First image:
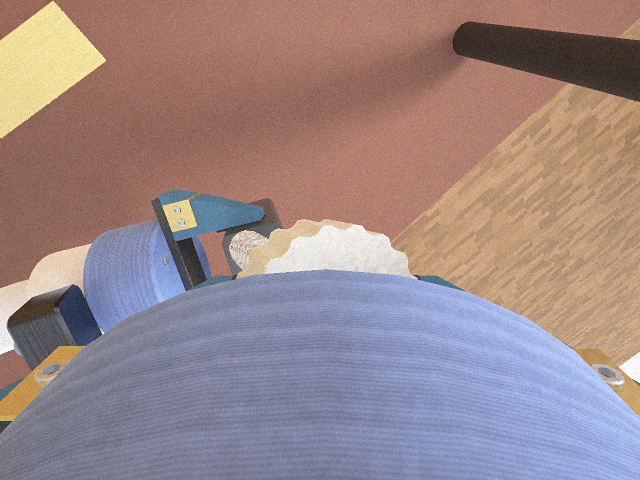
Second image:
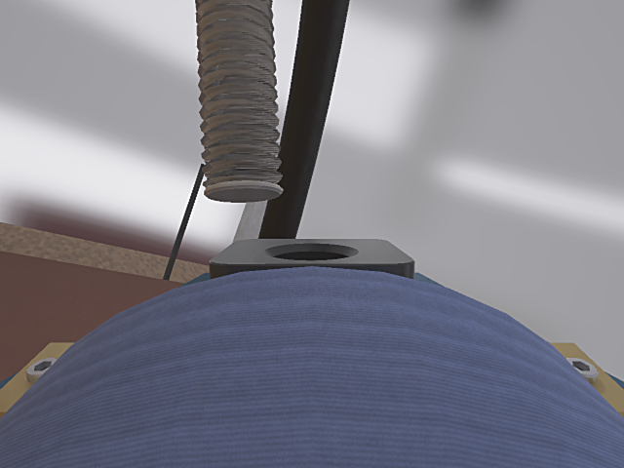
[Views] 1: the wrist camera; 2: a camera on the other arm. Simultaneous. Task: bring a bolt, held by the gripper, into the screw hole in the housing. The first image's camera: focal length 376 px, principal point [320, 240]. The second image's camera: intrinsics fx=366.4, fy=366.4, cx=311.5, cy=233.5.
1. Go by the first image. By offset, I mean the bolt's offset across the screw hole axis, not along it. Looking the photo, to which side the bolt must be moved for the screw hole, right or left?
Right
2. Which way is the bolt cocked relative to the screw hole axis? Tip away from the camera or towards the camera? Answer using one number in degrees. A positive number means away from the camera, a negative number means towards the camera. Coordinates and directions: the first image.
7
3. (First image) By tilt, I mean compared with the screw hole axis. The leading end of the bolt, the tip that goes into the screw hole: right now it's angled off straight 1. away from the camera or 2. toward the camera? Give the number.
1
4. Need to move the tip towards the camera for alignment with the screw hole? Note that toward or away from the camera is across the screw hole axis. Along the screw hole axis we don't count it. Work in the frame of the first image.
no
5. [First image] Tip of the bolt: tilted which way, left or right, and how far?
11° to the left
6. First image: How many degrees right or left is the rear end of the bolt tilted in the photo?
11° right.
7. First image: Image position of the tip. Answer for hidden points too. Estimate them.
[246, 247]
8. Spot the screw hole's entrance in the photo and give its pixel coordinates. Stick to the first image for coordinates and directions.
[257, 265]
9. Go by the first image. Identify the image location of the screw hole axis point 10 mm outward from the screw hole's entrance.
[257, 271]
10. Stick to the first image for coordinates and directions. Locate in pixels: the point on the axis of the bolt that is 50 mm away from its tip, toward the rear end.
[267, 263]
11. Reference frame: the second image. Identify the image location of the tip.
[244, 196]
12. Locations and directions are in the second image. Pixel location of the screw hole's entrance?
[311, 250]
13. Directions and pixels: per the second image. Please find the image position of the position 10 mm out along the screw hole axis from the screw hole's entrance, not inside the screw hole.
[311, 212]
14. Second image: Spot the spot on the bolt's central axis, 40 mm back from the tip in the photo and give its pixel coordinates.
[236, 43]
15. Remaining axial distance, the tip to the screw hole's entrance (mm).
14 mm
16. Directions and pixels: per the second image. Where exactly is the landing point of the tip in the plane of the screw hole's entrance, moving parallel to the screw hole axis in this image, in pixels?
[245, 252]
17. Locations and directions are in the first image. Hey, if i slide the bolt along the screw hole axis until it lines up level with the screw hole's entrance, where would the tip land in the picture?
[246, 241]
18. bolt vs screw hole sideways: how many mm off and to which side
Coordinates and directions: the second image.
17 mm, left
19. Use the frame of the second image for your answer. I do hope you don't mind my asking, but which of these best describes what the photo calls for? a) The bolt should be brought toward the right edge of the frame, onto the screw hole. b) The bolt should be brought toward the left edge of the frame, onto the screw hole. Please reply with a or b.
a
